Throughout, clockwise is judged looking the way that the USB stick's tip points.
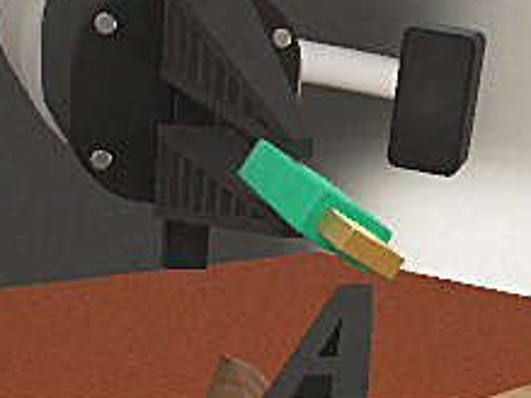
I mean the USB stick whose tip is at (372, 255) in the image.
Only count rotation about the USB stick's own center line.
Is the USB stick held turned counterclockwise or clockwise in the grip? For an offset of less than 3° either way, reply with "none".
counterclockwise

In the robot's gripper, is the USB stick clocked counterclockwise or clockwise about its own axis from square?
counterclockwise

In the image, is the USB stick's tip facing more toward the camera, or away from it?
toward
